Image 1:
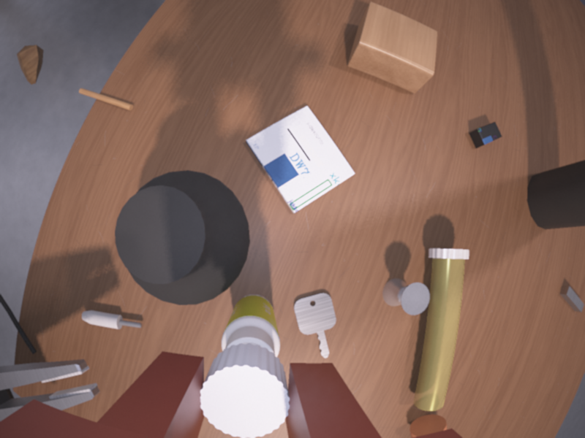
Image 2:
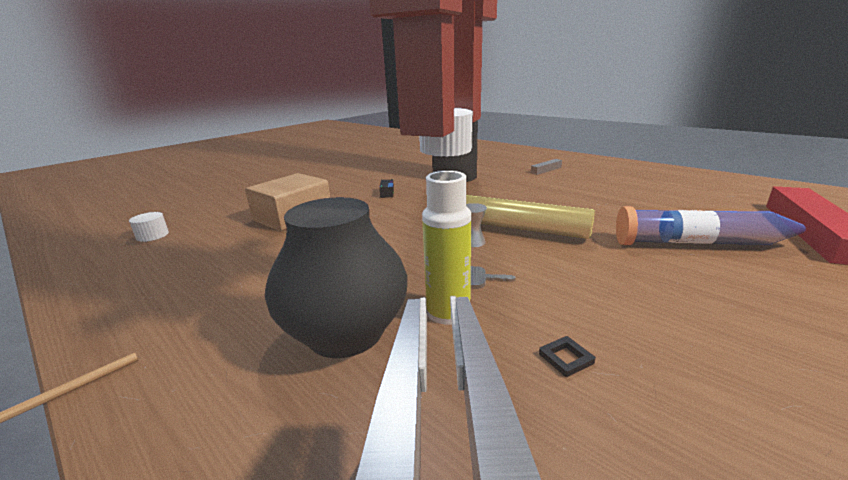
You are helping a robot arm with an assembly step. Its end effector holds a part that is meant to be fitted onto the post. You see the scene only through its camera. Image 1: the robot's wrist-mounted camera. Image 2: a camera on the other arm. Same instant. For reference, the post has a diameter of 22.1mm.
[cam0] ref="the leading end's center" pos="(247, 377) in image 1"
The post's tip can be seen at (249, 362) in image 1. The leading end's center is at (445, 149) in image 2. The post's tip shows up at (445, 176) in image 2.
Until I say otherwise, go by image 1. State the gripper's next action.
It's lined up and straight, so slide it straight on.
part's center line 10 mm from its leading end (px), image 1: (246, 390)
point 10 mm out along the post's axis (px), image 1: (248, 372)
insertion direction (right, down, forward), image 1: [-0.10, 0.09, 0.99]
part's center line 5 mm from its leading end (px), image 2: (445, 140)
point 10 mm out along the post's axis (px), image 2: (445, 158)
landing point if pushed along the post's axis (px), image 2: (445, 176)
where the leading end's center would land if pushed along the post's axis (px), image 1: (248, 362)
